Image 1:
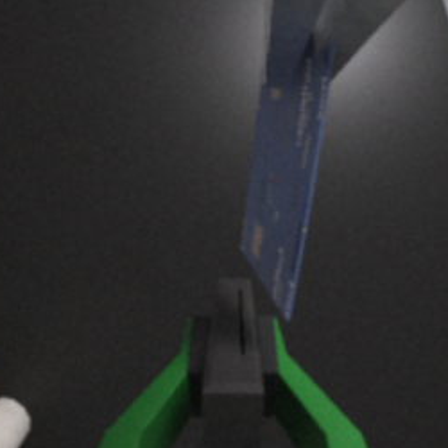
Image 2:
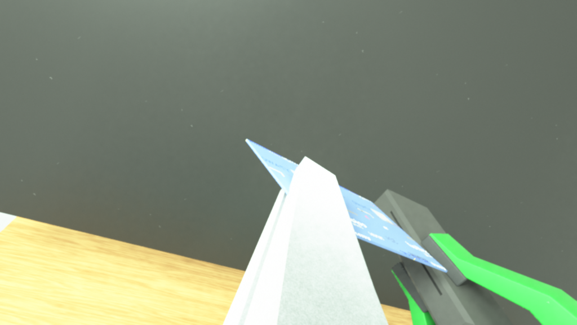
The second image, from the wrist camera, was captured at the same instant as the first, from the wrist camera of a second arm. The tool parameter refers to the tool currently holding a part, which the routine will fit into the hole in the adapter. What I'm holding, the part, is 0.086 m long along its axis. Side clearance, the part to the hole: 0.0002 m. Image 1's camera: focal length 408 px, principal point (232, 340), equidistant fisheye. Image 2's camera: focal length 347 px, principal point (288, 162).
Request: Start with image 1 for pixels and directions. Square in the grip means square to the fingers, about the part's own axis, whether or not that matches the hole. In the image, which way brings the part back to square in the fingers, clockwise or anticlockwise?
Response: clockwise

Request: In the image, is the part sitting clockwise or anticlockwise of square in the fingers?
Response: anticlockwise

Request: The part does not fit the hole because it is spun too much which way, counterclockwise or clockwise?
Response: counterclockwise

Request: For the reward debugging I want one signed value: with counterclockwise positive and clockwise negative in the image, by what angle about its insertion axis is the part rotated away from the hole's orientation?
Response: 13°

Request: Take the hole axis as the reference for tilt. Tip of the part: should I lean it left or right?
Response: Right.

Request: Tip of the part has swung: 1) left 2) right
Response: 1

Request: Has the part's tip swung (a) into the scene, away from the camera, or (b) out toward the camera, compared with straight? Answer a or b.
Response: a

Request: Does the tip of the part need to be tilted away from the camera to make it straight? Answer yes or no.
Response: no

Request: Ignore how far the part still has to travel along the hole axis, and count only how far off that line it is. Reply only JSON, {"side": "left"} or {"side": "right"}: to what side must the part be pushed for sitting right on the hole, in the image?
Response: {"side": "left"}

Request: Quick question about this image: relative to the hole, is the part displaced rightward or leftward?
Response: It's displaced rightward.
